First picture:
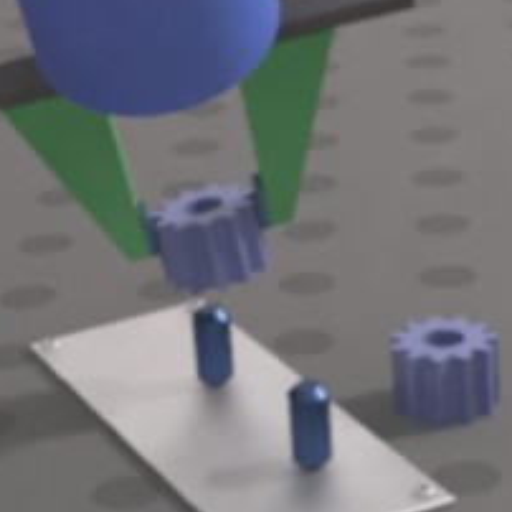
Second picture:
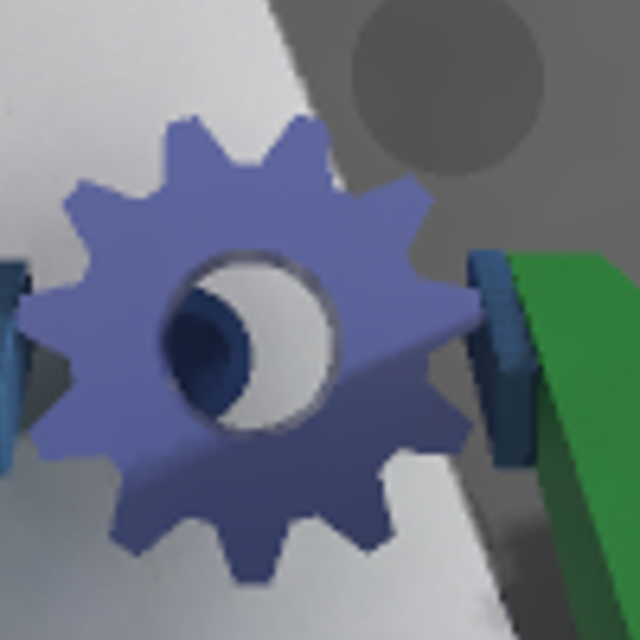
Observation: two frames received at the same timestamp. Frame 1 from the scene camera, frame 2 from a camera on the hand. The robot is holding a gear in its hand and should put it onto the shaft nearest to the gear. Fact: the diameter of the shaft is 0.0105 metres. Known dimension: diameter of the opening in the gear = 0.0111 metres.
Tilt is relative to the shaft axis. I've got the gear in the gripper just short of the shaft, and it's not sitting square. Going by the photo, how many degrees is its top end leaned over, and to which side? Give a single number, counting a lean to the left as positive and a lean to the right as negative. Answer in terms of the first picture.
9°

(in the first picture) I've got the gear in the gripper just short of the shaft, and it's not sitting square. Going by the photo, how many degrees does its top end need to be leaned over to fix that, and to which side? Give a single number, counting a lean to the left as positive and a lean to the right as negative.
-9°

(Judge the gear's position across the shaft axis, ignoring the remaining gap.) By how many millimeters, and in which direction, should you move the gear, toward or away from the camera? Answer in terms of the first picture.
0.9 mm toward the camera

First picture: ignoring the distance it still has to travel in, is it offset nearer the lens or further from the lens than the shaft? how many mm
further from the lens, 0.9 mm
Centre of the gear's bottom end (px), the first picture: (218, 271)
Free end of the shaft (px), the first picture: (209, 307)
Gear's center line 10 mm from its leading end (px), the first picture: (210, 237)
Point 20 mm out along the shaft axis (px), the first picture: (203, 237)
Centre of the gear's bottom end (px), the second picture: (249, 345)
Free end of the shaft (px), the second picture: (185, 357)
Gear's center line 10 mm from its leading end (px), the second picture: (249, 344)
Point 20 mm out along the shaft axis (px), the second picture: (222, 356)
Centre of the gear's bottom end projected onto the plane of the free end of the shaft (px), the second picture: (229, 346)
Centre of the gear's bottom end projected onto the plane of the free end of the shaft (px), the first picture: (221, 305)

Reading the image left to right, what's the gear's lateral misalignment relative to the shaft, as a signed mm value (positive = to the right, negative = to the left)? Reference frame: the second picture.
+3.2 mm
